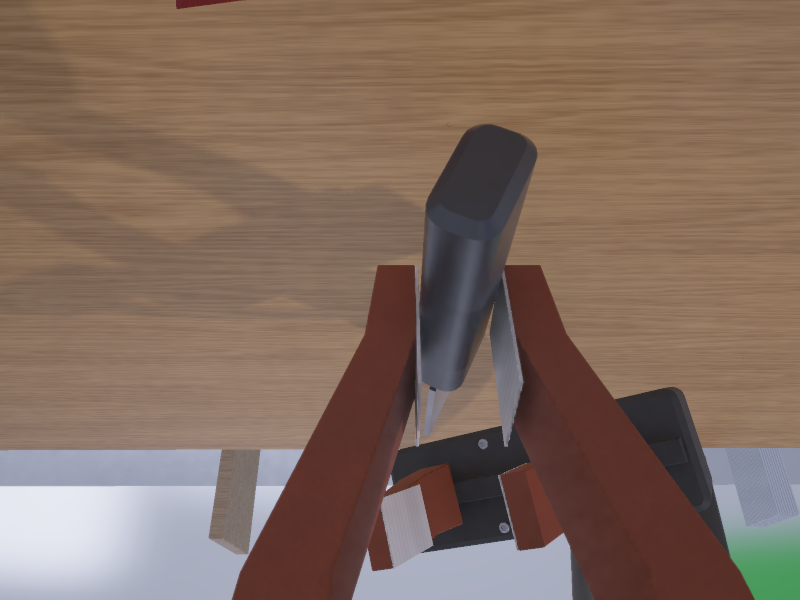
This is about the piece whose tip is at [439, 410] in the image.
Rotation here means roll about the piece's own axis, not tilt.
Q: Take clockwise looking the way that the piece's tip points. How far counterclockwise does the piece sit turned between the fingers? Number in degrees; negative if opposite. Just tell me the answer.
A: -25
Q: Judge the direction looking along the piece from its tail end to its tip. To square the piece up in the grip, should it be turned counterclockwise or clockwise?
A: counterclockwise
